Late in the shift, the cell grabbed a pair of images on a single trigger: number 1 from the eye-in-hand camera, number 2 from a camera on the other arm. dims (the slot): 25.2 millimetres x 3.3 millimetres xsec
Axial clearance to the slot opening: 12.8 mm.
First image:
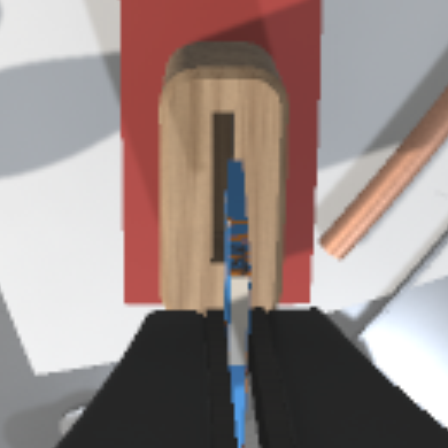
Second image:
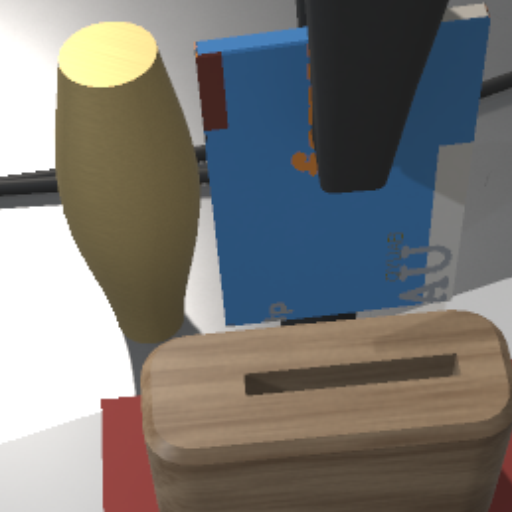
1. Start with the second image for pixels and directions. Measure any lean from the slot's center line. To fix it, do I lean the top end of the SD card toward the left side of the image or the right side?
Right side

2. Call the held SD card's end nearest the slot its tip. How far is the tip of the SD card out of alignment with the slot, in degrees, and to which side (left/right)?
2 degrees, right

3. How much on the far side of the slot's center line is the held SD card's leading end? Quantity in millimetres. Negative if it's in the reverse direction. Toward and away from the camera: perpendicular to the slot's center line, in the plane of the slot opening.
-1.5

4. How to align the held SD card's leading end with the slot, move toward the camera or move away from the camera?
away
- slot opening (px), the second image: [351, 374]
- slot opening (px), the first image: [222, 190]
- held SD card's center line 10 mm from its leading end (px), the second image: [337, 236]
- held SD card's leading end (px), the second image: [336, 308]
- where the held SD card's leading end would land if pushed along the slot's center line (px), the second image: [333, 384]
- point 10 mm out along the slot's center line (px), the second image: [355, 316]
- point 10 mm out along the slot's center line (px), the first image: [224, 216]
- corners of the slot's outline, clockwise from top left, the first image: [212, 112], [235, 112], [232, 263], [210, 263]
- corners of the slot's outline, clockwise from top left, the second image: [243, 373], [456, 353], [461, 375], [245, 396]
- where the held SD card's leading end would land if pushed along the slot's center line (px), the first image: [230, 204]

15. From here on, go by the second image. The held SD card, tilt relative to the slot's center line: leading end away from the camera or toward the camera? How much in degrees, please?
toward, 1°

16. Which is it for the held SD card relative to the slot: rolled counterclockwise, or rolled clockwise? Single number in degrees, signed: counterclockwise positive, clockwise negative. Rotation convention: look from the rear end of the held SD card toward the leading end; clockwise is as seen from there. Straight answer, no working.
0
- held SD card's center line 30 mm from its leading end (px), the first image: [236, 363]
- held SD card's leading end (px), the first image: [233, 239]

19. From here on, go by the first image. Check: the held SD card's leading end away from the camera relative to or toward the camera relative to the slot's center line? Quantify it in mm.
away, 2.4 mm
